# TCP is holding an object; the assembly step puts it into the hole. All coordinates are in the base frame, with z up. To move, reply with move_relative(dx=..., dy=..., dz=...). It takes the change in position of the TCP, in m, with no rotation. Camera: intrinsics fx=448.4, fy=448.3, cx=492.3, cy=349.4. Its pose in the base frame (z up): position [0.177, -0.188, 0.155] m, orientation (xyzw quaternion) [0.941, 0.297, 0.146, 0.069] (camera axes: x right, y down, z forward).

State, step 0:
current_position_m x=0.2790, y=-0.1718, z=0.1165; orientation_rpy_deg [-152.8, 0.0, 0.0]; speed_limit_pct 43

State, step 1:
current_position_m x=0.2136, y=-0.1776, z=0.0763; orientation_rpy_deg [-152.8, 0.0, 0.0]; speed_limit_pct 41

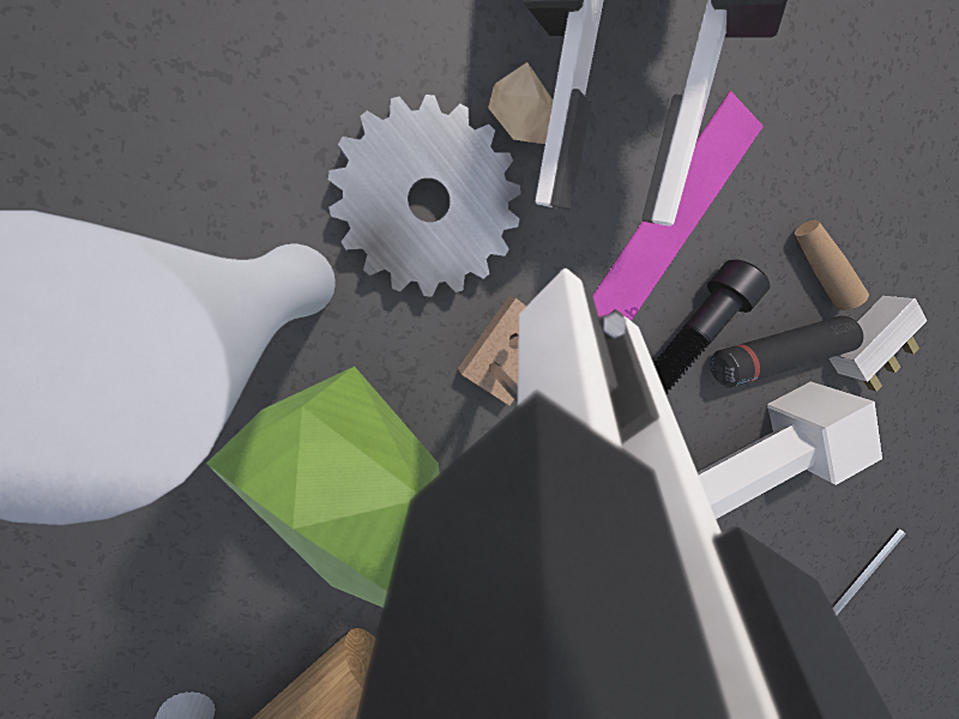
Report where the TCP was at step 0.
x=0.2790, y=-0.1718, z=0.1165
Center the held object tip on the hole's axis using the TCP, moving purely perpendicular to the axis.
move_relative(dx=0.0018, dy=0.0014, dz=0.0000)
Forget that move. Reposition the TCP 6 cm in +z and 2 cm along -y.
move_relative(dx=0.0000, dy=-0.0200, dz=0.0600)
